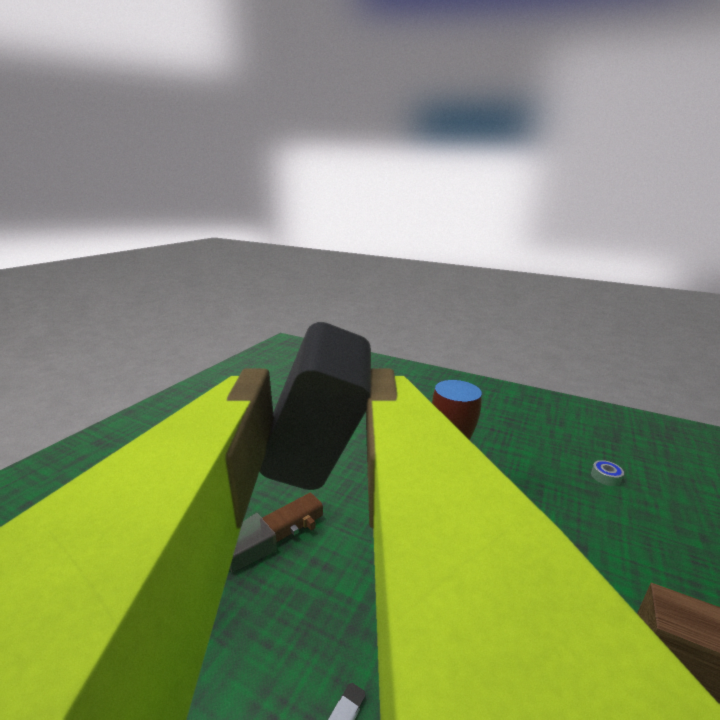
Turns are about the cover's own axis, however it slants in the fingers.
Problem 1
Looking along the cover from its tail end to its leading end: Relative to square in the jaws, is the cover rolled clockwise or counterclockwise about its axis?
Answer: Clockwise
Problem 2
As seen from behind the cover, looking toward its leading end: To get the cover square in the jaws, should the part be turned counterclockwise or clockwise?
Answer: Counterclockwise
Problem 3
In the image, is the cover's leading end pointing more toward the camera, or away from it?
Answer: Away
